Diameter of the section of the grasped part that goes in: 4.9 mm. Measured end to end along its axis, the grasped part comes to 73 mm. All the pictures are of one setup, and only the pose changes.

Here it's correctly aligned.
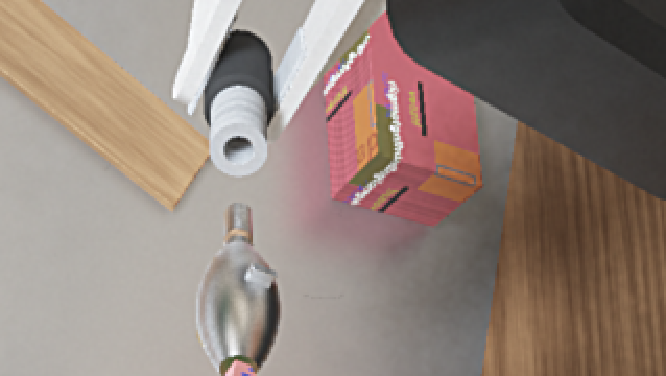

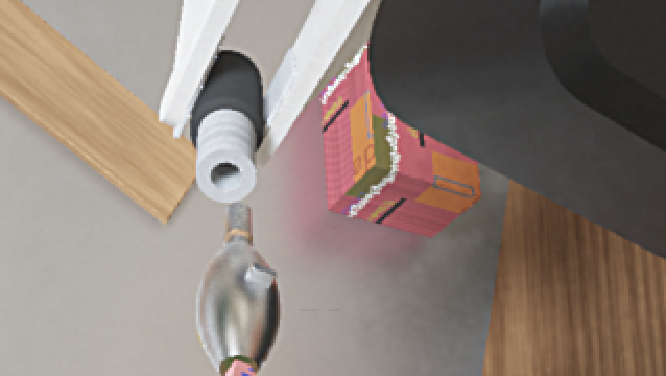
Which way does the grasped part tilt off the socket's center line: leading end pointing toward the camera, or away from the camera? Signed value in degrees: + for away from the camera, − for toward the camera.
0
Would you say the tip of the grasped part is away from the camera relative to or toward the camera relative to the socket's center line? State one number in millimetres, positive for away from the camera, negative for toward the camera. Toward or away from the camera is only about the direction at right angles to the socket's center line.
0.8

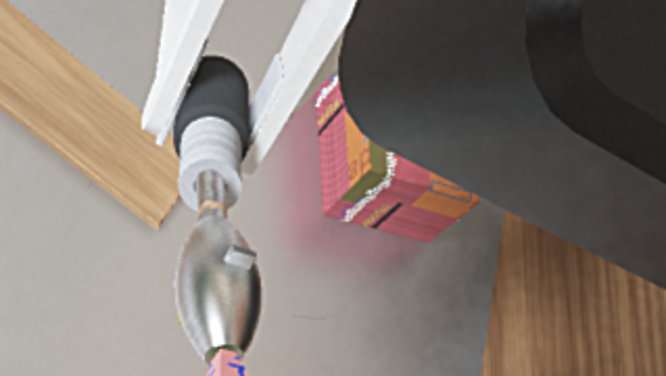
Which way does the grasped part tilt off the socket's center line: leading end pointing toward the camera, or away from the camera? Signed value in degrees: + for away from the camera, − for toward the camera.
-6
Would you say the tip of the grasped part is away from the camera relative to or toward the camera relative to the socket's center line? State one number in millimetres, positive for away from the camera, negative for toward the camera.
-3.0

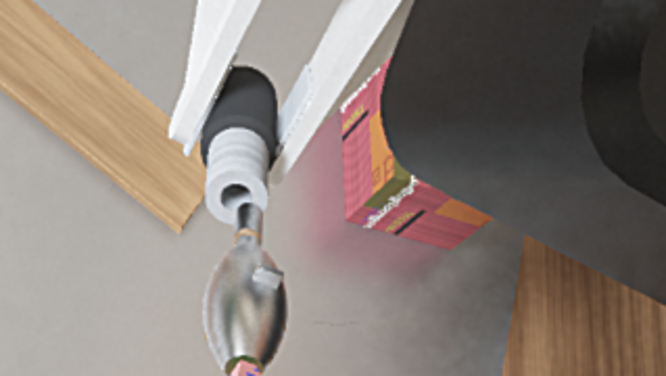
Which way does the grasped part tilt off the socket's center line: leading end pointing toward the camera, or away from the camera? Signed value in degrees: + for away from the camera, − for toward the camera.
0
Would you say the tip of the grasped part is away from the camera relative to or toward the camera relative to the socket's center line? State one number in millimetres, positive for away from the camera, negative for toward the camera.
2.7

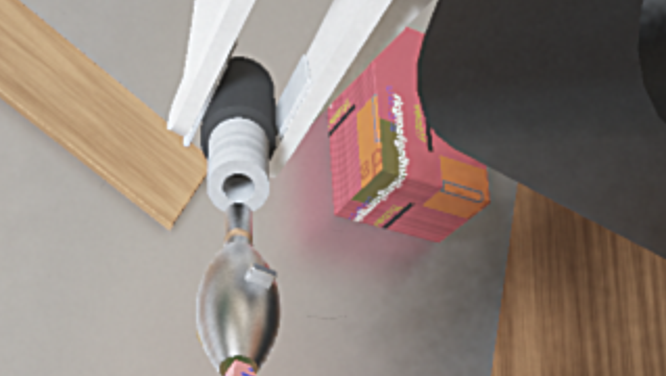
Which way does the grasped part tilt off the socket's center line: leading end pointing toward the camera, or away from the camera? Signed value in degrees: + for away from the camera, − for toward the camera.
0
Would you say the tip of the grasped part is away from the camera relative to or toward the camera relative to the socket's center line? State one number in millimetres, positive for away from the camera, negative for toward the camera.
3.2

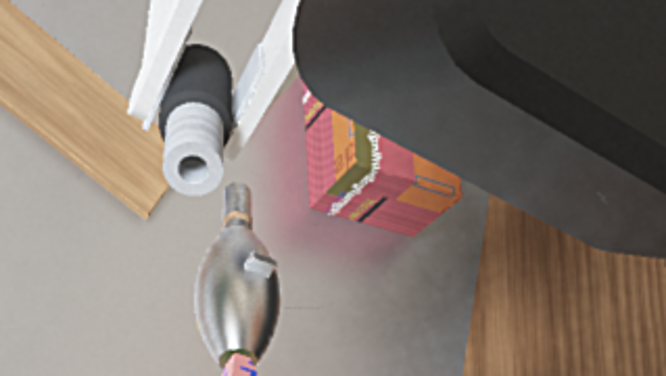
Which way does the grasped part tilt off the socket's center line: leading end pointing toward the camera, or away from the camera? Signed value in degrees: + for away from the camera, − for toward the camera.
-4
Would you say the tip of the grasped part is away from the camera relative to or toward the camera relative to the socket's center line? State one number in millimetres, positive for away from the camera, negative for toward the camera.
-3.2

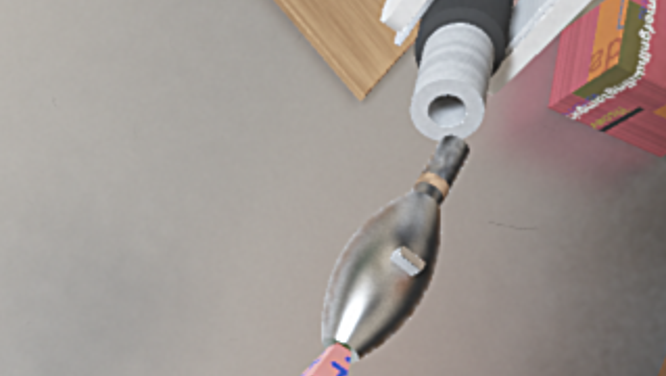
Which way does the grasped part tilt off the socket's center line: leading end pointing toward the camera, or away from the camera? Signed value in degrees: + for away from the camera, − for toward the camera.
-11
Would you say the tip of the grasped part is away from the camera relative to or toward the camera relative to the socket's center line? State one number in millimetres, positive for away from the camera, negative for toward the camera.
2.8

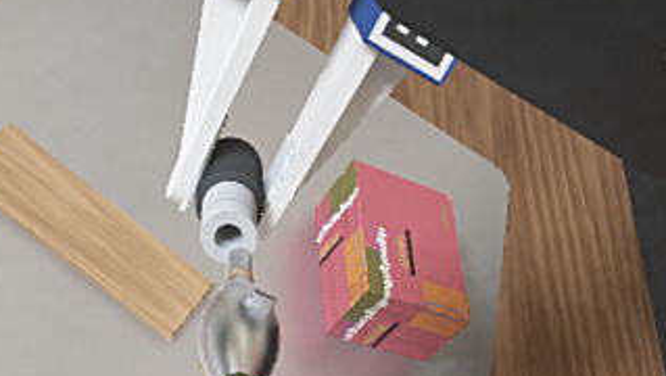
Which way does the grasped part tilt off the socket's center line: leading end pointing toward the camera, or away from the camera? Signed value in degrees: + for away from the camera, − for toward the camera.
-2
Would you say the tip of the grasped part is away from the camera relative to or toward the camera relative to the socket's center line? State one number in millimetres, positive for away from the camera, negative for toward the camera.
-0.6
